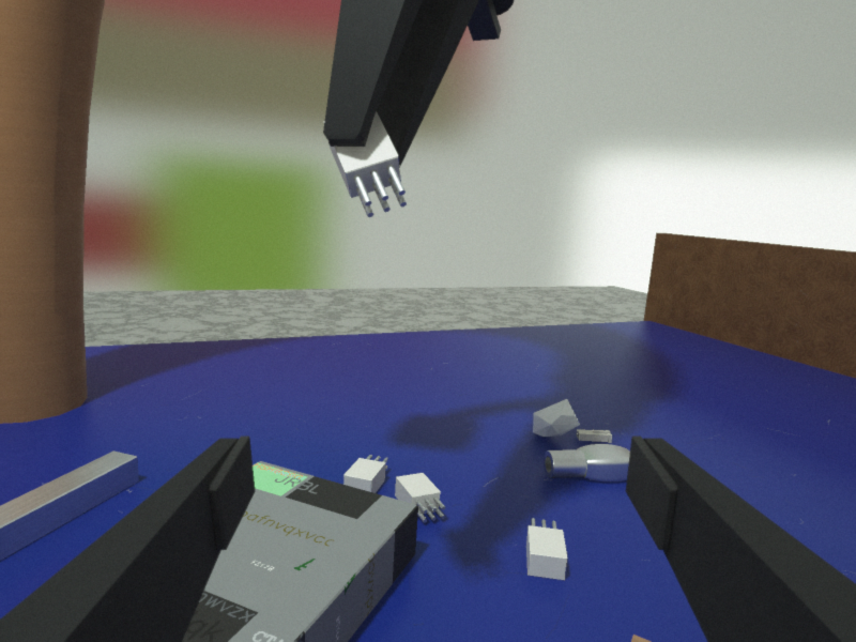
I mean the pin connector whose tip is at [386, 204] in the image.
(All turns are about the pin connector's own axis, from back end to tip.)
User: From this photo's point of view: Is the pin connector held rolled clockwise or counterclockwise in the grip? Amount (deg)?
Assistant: Clockwise, 20 degrees
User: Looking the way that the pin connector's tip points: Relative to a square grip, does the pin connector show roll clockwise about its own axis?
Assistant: No
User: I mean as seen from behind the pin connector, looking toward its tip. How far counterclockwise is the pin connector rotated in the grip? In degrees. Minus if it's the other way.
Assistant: 20
